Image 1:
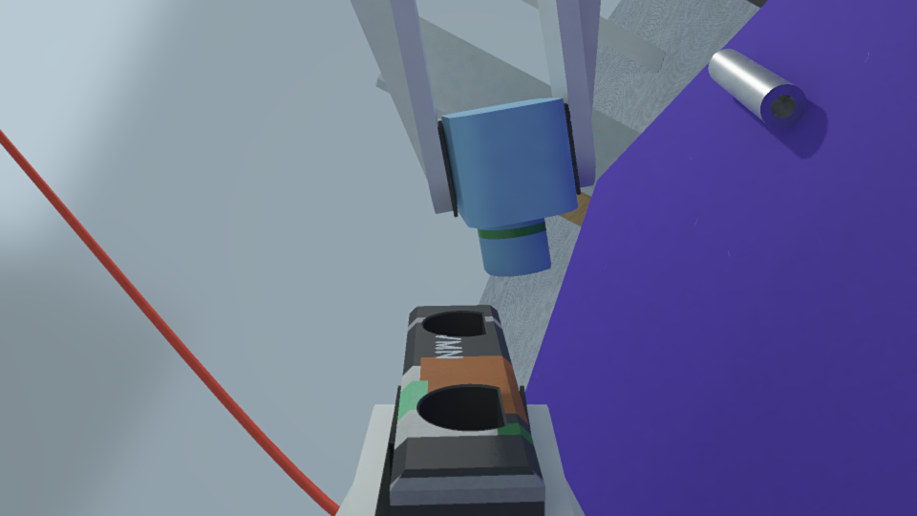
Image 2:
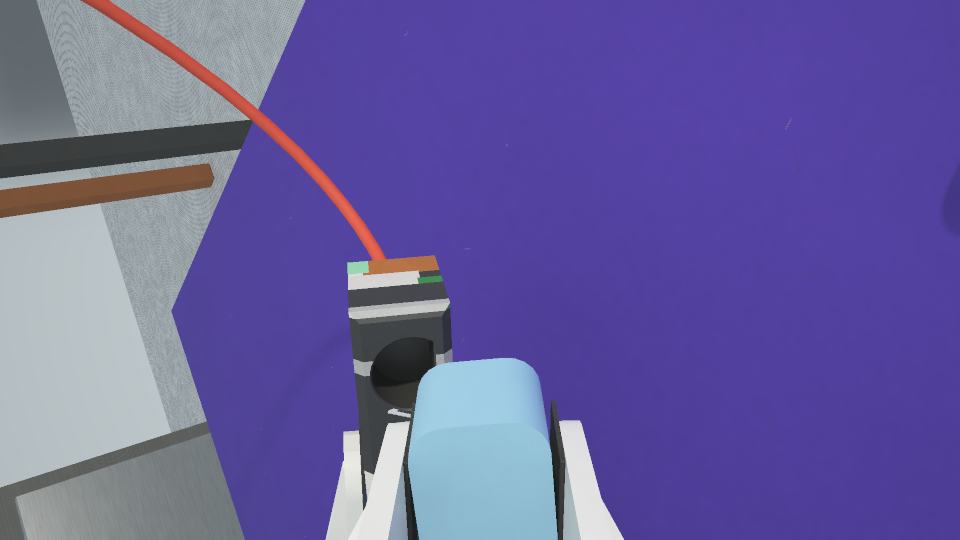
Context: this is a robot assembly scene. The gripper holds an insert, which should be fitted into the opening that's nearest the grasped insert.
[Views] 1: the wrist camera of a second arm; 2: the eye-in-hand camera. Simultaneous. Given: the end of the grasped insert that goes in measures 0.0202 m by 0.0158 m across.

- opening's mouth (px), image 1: (461, 323)
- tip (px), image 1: (523, 265)
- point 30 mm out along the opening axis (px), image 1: (461, 210)
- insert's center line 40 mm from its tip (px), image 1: (498, 109)
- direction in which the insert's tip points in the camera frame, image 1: [0.17, 0.96, 0.22]
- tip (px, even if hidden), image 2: (483, 402)
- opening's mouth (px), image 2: (412, 374)
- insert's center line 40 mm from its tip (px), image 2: (485, 510)
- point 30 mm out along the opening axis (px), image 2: (423, 441)
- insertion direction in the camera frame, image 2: [-0.18, -0.36, 0.92]
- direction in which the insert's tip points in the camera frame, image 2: [-0.01, -0.35, 0.94]
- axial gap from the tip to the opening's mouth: 15.5 mm
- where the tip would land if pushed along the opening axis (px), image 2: (473, 371)
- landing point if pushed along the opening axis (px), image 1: (522, 323)

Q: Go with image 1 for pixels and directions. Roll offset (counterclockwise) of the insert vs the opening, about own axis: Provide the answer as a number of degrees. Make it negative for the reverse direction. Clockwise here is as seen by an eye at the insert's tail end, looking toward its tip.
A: 4

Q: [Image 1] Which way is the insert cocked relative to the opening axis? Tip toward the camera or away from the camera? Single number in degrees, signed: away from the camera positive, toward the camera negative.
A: 0

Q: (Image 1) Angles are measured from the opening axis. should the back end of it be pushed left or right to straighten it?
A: right

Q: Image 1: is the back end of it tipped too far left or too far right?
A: left
